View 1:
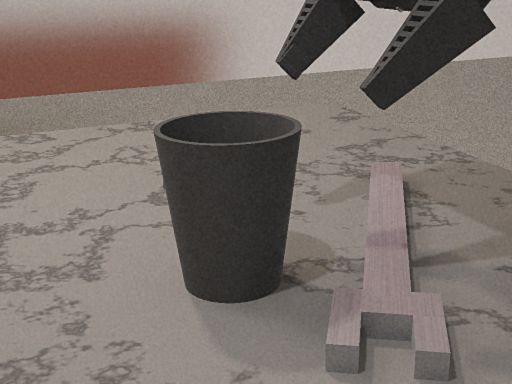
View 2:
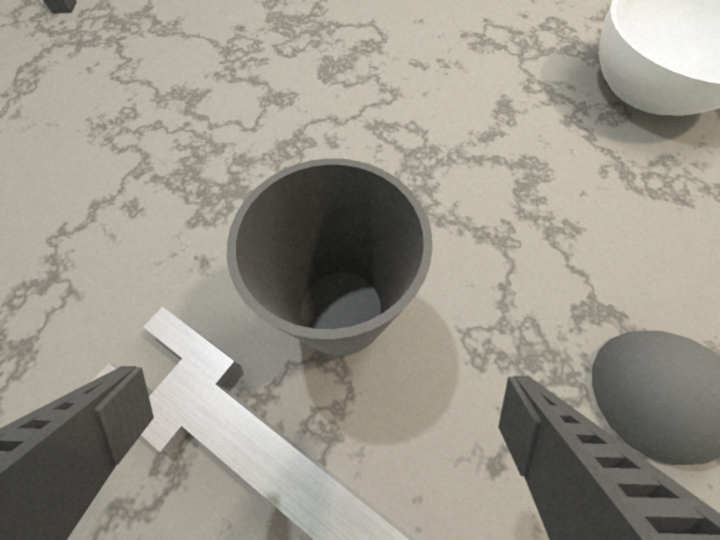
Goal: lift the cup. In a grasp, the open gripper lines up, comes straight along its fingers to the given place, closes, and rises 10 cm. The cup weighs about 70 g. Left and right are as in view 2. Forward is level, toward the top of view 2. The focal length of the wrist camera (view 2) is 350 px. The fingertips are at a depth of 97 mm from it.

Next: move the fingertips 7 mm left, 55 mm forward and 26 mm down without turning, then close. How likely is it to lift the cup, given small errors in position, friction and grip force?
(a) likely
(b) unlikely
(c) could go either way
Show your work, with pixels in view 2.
Open fingertips: (200, 256) and (438, 261)
Their height above the table: 85 mm
Way in: clear.
The fingers overlap it by 20 mm from their tips.
Width at the pads: 80 mm
Once gripped, the pads press on it head-on.
Weight: about 70 g
Center of mass: (337, 284)
The pads can hold that.
Answer: a

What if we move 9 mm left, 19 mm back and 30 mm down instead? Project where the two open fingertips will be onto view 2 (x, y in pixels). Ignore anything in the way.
(158, 460) and (451, 468)

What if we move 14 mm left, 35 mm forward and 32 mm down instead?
(180, 308) and (422, 313)

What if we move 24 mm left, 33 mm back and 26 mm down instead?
(89, 515) and (409, 524)

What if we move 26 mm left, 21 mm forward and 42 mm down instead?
(153, 349) and (391, 355)

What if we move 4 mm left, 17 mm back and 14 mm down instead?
(148, 457) and (482, 466)

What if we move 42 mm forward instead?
(181, 257) and (480, 263)

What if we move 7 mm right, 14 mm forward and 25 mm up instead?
(133, 316) and (562, 326)
